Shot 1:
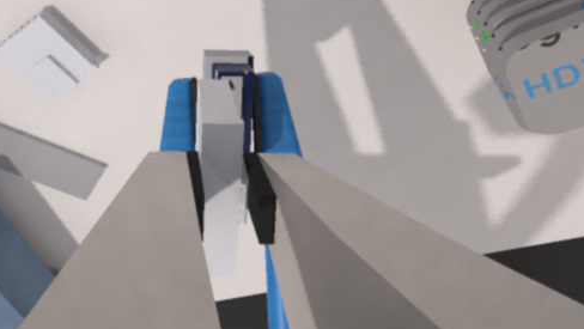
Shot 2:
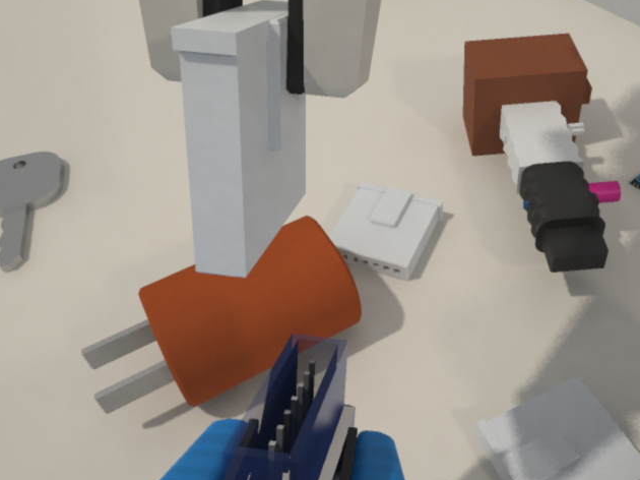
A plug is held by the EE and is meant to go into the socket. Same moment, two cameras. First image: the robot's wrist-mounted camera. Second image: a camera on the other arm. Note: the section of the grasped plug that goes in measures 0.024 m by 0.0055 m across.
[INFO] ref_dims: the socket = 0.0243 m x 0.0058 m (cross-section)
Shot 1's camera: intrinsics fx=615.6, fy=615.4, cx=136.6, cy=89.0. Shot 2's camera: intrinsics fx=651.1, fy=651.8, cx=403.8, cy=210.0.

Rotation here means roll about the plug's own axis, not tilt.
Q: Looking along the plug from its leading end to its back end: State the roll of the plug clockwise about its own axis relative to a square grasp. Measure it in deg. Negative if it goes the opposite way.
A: 0.0

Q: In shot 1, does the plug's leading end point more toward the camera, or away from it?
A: Away
